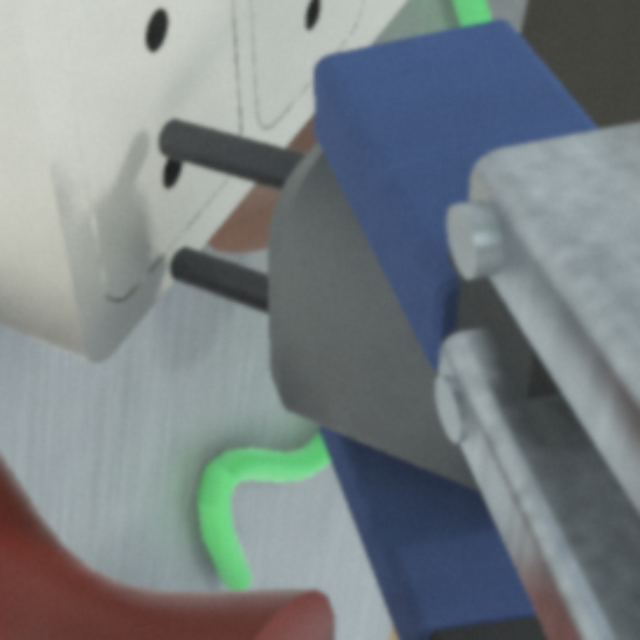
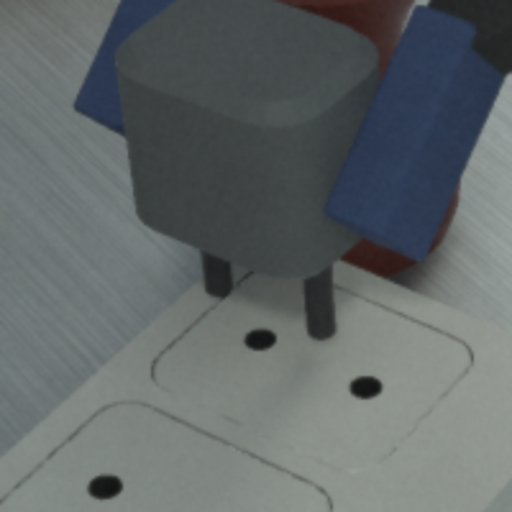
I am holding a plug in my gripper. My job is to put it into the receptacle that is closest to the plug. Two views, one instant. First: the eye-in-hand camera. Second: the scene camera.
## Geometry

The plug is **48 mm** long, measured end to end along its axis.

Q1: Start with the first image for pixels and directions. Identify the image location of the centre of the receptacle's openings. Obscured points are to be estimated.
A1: [165, 103]
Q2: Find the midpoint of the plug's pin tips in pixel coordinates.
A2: [171, 201]
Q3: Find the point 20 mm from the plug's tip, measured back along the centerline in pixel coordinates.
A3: [340, 256]
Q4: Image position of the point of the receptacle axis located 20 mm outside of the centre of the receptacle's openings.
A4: [340, 142]
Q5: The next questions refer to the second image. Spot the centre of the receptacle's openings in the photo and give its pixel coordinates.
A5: [312, 363]
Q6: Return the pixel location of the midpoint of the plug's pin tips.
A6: [269, 311]
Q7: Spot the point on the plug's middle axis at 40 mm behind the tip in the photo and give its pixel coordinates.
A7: [249, 88]
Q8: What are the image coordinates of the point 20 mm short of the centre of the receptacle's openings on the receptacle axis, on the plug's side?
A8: [305, 259]
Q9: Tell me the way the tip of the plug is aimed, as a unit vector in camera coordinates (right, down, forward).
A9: [0.02, 0.77, 0.64]
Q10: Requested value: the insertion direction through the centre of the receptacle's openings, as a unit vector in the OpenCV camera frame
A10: [0.00, 0.75, 0.66]
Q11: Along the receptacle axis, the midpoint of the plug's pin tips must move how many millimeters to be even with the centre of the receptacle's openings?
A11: 2.1 mm
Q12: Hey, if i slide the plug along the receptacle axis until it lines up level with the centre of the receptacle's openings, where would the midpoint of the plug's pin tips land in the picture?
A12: [270, 321]
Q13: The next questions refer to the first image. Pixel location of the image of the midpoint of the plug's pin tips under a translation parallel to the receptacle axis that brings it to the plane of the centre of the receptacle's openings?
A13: [155, 197]
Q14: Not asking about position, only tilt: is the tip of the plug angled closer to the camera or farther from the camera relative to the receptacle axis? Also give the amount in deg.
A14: 0°
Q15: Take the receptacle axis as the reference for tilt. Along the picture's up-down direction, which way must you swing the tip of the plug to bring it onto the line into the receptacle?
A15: Downward
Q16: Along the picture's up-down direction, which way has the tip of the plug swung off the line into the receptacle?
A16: Upward
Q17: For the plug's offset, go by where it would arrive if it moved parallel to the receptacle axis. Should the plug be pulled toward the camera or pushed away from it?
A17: pulled
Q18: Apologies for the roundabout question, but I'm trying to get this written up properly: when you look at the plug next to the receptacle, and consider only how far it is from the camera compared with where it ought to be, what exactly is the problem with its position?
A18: It's too far from the camera
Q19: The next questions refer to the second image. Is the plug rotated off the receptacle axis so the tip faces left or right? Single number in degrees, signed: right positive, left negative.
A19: 1
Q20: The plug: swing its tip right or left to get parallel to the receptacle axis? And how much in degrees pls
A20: Left, 1°
